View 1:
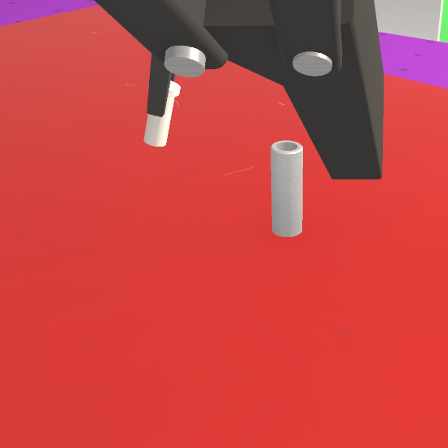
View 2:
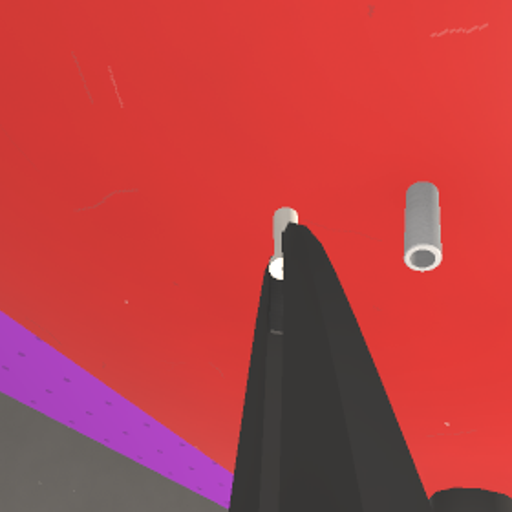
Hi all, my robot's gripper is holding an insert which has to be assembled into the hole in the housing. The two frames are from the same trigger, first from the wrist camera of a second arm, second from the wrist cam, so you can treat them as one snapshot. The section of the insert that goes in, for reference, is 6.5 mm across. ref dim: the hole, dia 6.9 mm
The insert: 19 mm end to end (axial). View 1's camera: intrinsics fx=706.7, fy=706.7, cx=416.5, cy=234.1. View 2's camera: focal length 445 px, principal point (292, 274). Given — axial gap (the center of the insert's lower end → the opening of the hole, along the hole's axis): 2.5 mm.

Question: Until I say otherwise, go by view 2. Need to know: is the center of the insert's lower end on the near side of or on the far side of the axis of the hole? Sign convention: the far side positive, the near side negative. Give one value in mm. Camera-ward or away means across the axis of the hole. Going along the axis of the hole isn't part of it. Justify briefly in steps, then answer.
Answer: View 2: tip at (285, 216), hole at (422, 258)
View 1: tip at (155, 141), hole at (286, 146)
Let g be the gap along the axis, d the offset away from view 2's camera, and s the offset to the right in view 2
s ≈ -38.7 mm
In view 2 it looks -12.0 mm out along the axis: 0.67 g + 0.72 d + 0.16 s = -12.0
In view 1 it looks 0.7 mm out along the axis: 0.91 g - 0.38 d + 0.14 s = 0.7
Solving: g = 2.4 mm, d = -10.3 mm
=> -10.3
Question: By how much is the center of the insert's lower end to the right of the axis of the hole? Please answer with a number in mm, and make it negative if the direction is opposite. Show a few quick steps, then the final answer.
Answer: Tip at (285, 216), hole at (422, 258)
Gap along the axis ≈ 2.5 mm
Pushed straight in, it lands at (287, 211)
Its miss has a component of 140.7 px left
Scale that way ≈ 3.64 px/mm
Offset = 140.7 / 3.64 = 38.7 mm
=> -38.7
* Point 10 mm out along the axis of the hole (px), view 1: (286, 117)
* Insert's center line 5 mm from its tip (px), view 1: (157, 127)
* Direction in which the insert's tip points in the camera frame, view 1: [-0.32, 0.84, 0.44]
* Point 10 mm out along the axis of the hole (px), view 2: (422, 284)
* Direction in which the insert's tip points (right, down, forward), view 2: [-0.03, -0.76, 0.65]
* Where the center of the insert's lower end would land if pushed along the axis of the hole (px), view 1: (155, 149)
